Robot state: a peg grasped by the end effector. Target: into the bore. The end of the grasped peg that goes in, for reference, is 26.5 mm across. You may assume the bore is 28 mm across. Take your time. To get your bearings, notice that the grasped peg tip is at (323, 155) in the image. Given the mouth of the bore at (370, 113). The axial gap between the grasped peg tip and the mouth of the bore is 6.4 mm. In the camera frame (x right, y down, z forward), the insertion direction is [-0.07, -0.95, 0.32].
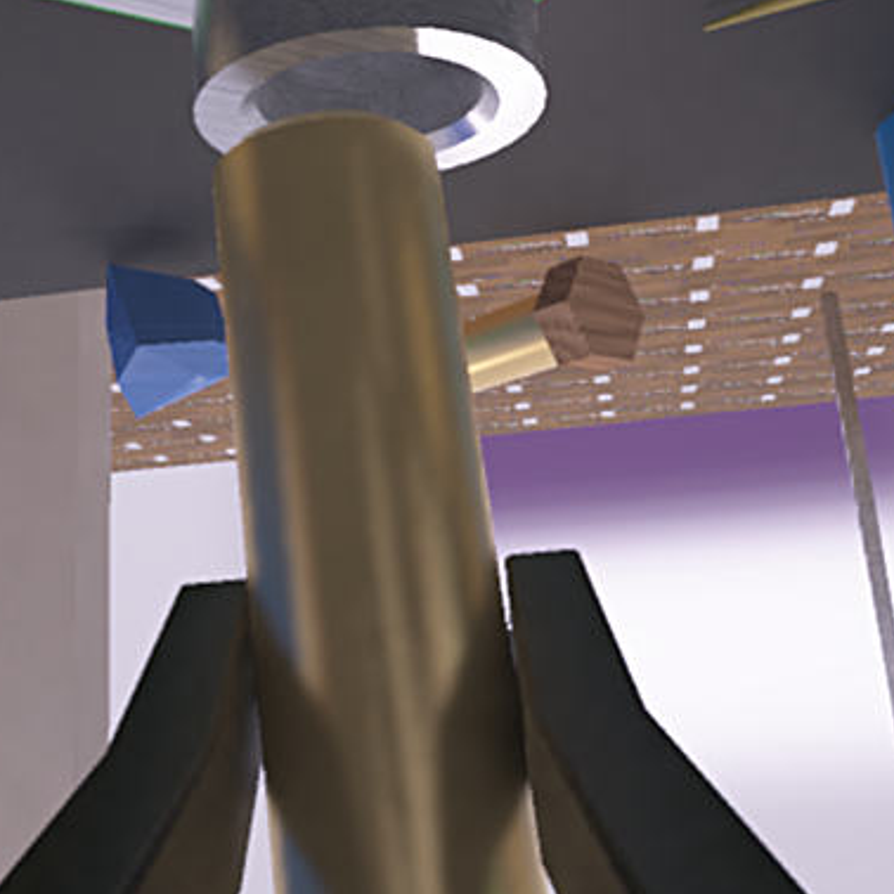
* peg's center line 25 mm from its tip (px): (347, 356)
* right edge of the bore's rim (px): (484, 107)
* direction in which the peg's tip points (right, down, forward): [-0.13, -0.93, 0.35]
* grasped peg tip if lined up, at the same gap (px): (373, 161)
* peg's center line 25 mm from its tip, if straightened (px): (333, 360)
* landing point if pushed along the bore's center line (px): (320, 106)
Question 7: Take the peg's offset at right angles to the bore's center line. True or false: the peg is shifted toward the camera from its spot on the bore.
True
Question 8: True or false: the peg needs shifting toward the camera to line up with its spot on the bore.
False
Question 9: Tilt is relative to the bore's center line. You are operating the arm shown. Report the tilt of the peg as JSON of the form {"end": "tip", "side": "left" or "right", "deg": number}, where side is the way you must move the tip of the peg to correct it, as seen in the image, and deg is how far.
{"end": "tip", "side": "right", "deg": 4}
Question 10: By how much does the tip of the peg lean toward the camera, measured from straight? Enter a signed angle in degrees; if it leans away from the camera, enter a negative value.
-2°
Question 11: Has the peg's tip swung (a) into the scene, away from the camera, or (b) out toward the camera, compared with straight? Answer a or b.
a
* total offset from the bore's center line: 6.5 mm
